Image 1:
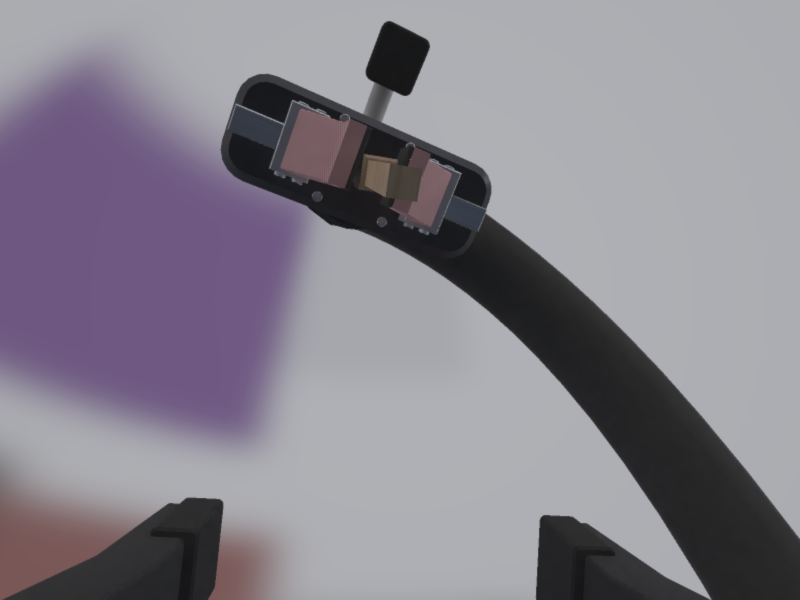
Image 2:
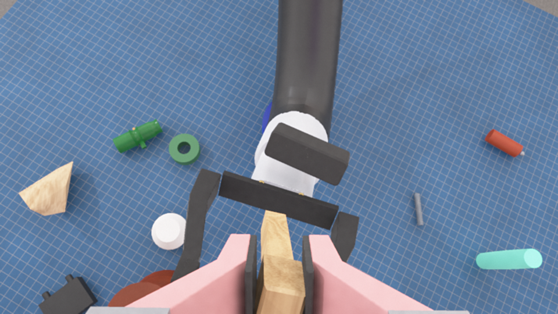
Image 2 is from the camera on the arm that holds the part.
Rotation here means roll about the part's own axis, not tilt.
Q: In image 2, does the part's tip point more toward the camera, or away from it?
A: away
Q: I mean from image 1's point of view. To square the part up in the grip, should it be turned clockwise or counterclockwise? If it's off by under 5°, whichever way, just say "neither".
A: clockwise
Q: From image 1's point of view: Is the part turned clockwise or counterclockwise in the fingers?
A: counterclockwise
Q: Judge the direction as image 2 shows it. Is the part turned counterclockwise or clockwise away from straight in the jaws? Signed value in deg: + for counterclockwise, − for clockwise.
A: -13
